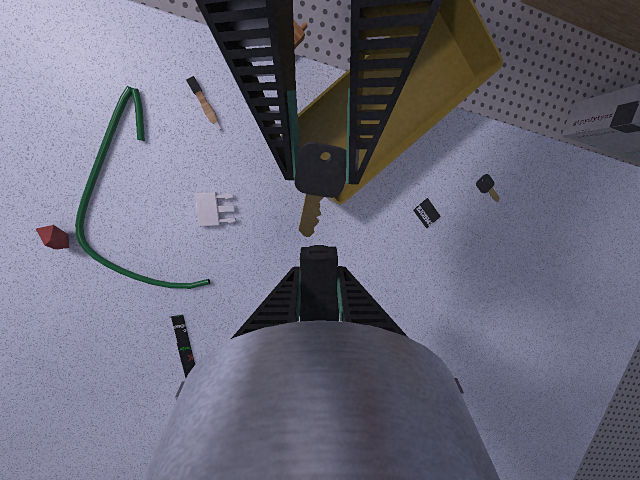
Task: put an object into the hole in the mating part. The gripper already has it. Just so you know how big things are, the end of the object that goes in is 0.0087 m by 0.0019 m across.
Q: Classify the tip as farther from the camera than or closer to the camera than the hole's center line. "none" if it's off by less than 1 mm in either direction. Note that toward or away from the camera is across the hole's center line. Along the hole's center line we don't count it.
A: Closer
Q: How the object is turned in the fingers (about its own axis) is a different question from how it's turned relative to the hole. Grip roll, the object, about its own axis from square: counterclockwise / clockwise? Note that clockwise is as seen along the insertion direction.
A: Counterclockwise
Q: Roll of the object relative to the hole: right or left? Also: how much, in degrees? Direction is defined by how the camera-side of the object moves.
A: Right, 5°
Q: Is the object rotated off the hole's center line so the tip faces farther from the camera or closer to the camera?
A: Farther
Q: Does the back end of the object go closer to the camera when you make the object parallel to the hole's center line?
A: No
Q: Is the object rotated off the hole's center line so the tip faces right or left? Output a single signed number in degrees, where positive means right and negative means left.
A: -13
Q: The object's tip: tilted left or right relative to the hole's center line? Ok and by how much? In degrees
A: Left, 13°
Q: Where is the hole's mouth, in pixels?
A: (318, 251)
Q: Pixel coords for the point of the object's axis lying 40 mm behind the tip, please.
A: (326, 150)
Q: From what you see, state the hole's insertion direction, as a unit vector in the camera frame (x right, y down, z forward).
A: [0.01, 0.89, 0.46]
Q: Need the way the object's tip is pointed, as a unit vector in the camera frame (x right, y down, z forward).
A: [-0.22, 0.80, 0.56]
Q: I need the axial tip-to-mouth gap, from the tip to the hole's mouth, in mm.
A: 10.7 mm
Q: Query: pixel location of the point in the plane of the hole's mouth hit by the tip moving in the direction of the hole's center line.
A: (307, 255)
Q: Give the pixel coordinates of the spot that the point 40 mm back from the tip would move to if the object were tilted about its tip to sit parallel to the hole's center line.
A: (303, 145)
